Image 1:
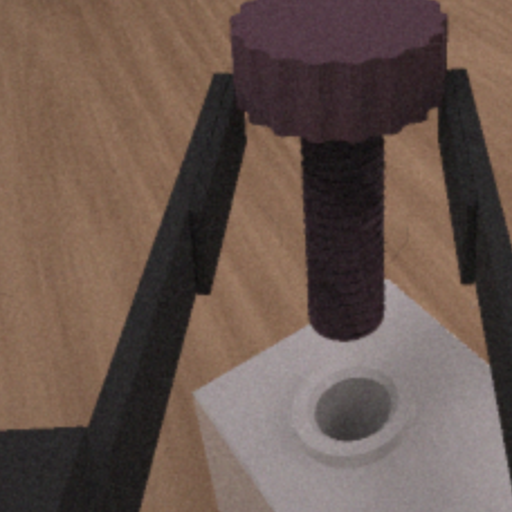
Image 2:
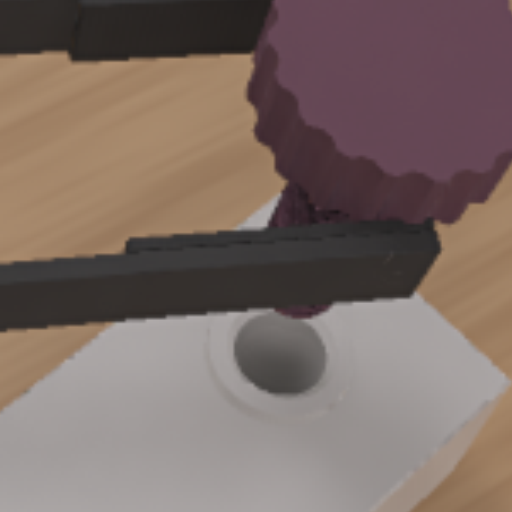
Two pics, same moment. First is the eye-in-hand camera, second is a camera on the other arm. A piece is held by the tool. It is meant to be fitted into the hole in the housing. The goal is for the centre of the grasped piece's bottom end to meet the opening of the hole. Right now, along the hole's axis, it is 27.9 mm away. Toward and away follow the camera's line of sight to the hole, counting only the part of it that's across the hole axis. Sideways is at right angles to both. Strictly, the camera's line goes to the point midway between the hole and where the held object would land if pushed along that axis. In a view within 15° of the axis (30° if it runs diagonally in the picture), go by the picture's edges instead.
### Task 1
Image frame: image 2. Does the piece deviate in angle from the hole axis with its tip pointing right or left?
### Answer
left
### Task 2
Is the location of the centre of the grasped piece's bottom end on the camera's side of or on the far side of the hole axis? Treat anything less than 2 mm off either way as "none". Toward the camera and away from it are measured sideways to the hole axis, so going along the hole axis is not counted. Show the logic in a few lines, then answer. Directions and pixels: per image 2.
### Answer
Image 2: tip at (295, 277), hole at (282, 348)
Image 1: tip at (346, 315), hole at (352, 402)
Let g be the gap along the axis, d the offset away from image 2's camera, and s the offset to the right in image 2
s ≈ -2.5 mm
In image 2 it looks 11.6 mm out along the axis: 0.53 g + 0.85 d + 0.01 s = 11.6
In image 1 it looks 1.3 mm across the axis (right is positive): -0.78 d + 0.62 s = 1.3
Solving: g = 27.8 mm, d = -3.7 mm
Answer: camera's side
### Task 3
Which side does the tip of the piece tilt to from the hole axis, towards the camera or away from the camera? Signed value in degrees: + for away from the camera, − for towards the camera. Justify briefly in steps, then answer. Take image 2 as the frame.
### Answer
If it were straight, the piece would be seen about 34° from end-on
It's seen about 30° from end-on
Its top leans 34 - 30 = 4° towards the camera, so its tip points away from the camera
Answer: 4
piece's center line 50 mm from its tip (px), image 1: (341, 99)
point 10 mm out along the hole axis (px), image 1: (347, 367)
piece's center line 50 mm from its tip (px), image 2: (376, 118)
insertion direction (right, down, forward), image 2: [-0.03, 0.44, 0.90]
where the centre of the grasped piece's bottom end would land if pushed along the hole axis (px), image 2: (262, 359)
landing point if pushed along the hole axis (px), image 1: (360, 416)
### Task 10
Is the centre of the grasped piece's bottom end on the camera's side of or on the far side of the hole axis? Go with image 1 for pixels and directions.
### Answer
camera's side
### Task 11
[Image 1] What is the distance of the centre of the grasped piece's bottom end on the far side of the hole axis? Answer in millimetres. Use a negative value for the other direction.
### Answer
-4.3
